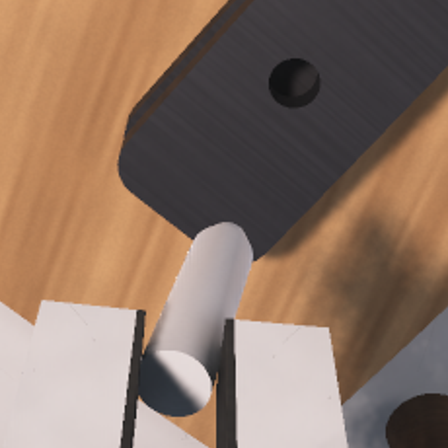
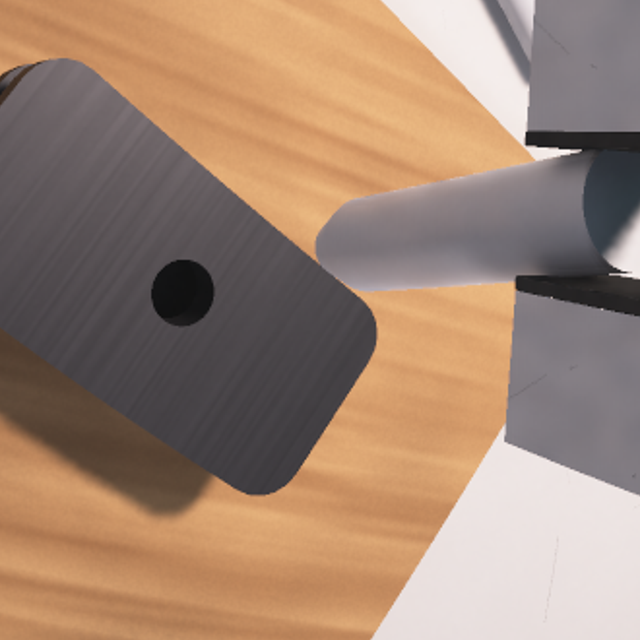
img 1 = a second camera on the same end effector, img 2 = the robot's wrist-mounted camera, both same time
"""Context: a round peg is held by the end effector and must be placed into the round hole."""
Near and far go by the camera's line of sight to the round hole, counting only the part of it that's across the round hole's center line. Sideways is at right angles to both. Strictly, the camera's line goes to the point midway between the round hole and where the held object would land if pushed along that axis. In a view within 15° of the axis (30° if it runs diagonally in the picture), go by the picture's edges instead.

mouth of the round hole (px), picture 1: (294, 83)
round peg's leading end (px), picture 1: (227, 238)
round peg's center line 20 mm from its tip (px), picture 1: (205, 298)
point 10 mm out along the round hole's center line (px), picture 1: (298, 98)
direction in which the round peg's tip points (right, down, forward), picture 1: [0.13, -0.35, 0.93]
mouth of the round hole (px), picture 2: (183, 293)
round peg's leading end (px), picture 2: (338, 248)
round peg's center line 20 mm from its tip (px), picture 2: (450, 233)
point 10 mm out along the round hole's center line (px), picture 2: (206, 302)
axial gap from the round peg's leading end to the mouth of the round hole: 63 mm
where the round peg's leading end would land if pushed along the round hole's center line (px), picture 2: (145, 204)
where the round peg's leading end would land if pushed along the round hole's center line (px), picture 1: (224, 109)

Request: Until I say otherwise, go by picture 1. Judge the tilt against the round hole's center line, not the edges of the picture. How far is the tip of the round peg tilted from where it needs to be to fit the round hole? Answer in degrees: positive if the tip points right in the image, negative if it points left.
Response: +9°

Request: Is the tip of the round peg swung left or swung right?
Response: It's swung right.

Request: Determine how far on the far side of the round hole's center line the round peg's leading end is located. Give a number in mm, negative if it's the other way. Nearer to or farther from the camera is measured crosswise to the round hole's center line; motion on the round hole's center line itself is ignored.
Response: 4

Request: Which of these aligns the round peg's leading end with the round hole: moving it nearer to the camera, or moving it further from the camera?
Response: nearer

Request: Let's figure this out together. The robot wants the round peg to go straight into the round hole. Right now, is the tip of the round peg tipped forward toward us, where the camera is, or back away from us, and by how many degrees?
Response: Back away from us, 2 degrees.

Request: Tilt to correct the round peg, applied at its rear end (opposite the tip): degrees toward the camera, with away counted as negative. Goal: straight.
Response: -2°

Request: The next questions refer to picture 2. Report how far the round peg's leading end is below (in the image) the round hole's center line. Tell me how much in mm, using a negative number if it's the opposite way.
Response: -11

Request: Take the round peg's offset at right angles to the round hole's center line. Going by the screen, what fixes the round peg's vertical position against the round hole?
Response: Bring it lower
